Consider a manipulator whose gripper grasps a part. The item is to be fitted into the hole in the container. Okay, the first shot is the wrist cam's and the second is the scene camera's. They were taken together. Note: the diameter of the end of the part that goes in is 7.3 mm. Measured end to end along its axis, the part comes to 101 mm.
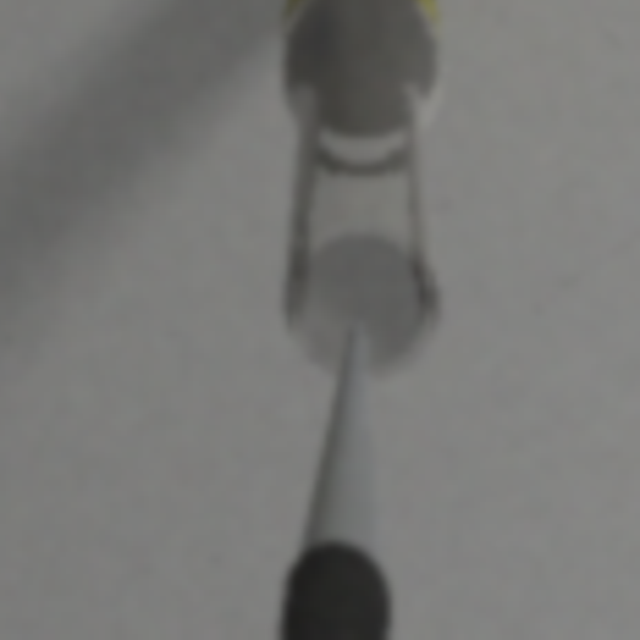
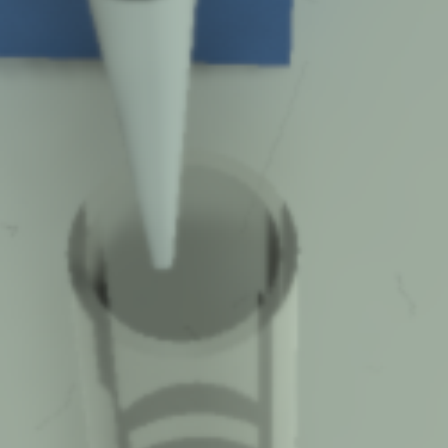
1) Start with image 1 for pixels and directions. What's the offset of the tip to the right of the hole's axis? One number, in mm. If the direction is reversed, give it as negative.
-0.3
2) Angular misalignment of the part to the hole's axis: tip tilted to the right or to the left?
right
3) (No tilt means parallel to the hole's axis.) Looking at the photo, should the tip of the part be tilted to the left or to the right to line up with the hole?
To the left.
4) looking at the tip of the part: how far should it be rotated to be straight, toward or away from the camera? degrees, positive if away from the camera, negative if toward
-2°
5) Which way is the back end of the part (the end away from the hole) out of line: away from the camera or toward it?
Toward it
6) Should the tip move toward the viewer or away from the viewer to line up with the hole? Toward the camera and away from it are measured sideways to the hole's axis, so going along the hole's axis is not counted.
toward
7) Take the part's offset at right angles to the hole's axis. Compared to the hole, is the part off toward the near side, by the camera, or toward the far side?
Toward the far side, 1.9 mm.
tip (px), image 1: (358, 326)
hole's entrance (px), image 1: (361, 301)
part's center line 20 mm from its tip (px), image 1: (348, 447)
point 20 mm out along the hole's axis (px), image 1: (361, 427)
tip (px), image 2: (162, 260)
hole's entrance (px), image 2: (182, 251)
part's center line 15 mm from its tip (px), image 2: (153, 149)
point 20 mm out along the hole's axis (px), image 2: (176, 114)
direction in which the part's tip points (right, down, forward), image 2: [0.00, 0.64, 0.77]
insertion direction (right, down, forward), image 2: [-0.01, 0.60, 0.80]
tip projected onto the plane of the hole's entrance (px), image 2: (162, 267)
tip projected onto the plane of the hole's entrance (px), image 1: (358, 319)
